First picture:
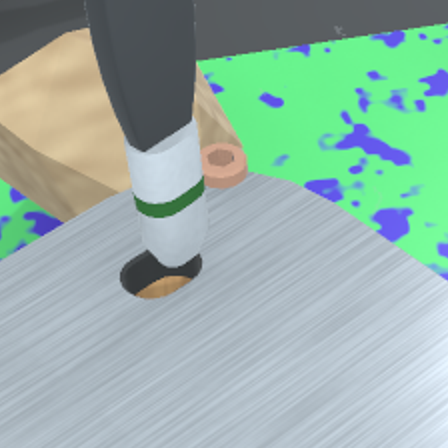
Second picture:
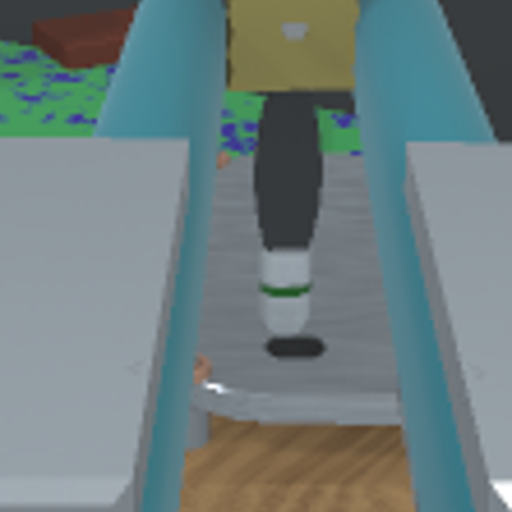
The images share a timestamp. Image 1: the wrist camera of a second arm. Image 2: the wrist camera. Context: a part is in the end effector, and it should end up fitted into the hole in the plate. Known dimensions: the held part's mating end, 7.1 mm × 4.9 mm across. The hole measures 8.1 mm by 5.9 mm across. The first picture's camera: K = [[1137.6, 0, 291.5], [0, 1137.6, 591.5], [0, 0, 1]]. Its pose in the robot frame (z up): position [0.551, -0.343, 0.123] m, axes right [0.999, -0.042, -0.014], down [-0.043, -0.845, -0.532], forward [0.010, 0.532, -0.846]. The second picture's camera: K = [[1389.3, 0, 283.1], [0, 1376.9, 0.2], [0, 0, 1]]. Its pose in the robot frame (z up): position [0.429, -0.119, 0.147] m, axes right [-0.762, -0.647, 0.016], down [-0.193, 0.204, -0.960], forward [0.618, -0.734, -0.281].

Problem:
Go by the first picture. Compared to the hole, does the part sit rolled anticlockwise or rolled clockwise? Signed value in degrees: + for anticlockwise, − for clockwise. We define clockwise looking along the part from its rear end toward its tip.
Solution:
4
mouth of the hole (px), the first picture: [161, 269]
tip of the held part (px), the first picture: [179, 253]
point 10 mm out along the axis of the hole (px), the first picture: [149, 186]
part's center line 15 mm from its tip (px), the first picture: [158, 115]
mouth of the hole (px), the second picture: [295, 346]
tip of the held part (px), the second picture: [285, 329]
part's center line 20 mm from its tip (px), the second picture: [287, 203]
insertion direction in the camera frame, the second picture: [-0.02, 0.96, 0.28]
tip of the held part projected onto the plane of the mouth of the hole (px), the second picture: [284, 342]
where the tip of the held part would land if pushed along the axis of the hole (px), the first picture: [181, 269]
